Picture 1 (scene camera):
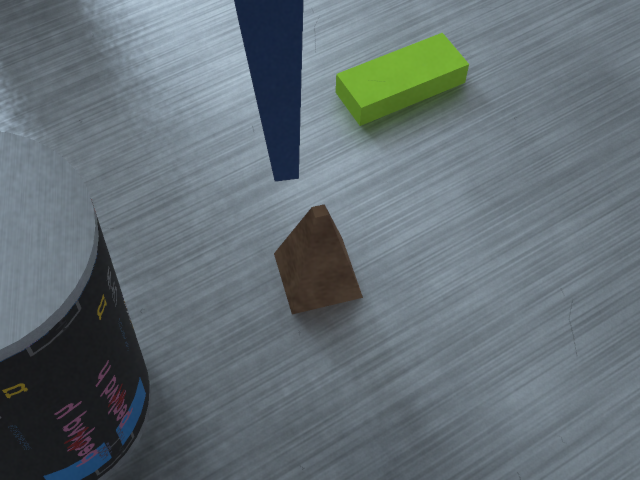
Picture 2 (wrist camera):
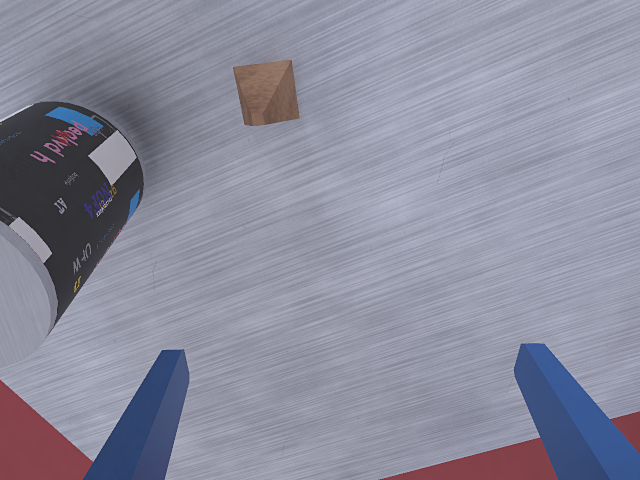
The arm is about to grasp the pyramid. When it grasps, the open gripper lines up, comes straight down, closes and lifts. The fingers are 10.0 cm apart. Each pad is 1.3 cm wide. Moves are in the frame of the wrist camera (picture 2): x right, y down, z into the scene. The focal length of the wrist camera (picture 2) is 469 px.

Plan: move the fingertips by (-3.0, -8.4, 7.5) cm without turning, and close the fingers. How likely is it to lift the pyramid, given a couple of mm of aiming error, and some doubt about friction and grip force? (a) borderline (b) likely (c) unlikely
a

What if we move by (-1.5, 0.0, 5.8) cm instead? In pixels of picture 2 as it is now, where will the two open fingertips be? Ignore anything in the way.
(191, 327) and (426, 323)

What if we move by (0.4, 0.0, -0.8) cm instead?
(192, 369) and (542, 363)

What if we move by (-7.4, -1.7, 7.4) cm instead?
(72, 283) and (290, 280)

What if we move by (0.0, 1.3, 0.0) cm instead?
(187, 406) and (517, 400)
